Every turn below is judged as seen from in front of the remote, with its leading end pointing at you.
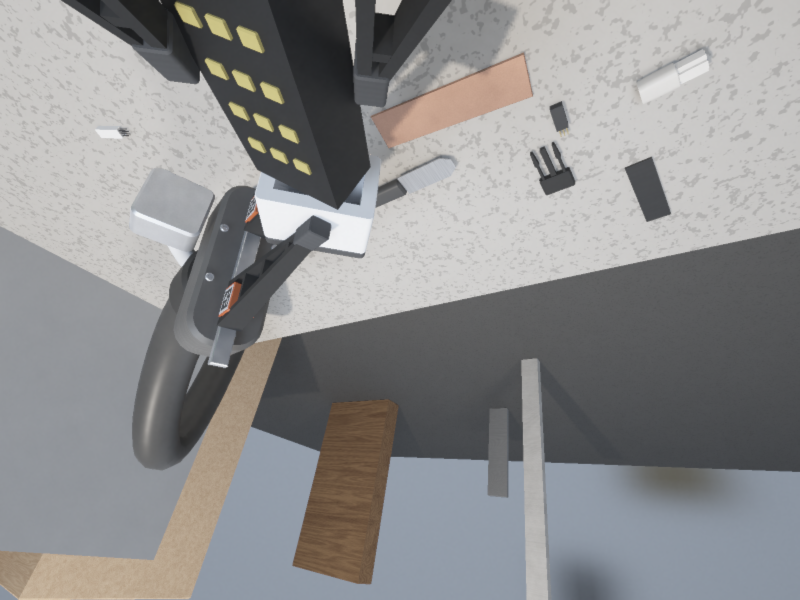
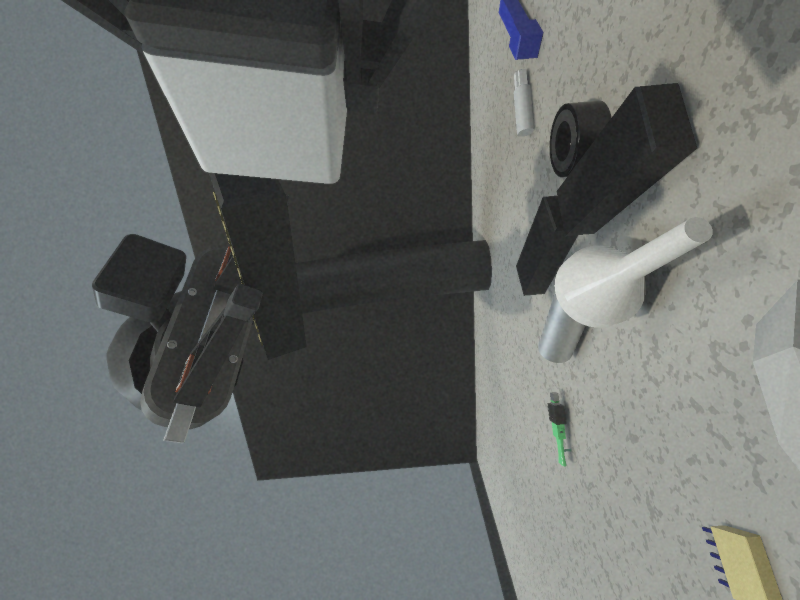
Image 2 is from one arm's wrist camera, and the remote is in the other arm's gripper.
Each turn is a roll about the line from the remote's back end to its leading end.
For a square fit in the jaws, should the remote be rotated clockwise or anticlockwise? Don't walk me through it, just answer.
clockwise
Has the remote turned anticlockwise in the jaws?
yes
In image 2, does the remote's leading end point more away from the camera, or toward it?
toward
